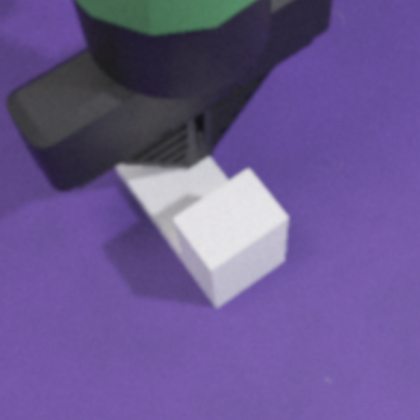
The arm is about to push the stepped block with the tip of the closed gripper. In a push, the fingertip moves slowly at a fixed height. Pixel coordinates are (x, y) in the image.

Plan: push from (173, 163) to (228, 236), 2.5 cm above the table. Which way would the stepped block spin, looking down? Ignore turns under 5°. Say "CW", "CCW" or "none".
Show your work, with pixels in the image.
In the image, it goes mostly down.
The center of mass is at (216, 224). Projected to the push's height, it's at (215, 220).
The push's line passes through the center of mass.
Pushing down, through the center of mass, slides it with almost no turn.
Answer: none
